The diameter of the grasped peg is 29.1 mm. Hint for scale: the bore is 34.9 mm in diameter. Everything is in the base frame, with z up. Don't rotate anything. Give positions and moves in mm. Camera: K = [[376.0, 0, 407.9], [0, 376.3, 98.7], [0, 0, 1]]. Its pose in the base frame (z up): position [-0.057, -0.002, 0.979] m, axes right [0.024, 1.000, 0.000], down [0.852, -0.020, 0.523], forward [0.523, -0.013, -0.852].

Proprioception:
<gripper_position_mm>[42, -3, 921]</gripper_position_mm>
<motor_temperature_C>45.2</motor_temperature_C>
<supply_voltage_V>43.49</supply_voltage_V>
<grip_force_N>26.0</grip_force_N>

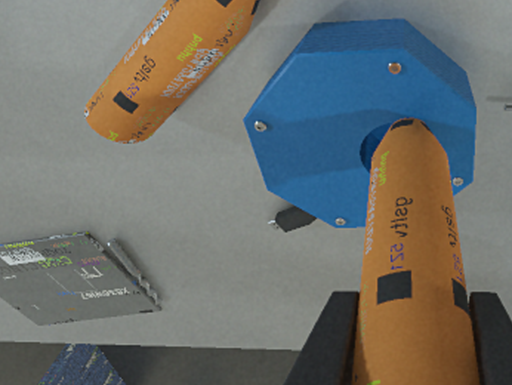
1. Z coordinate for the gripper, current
921 mm
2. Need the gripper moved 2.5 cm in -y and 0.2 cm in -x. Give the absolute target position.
[40, -28, 921]
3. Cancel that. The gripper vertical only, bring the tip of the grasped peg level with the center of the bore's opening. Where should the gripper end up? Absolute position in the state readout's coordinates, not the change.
[42, -3, 920]
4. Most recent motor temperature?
45.2 C
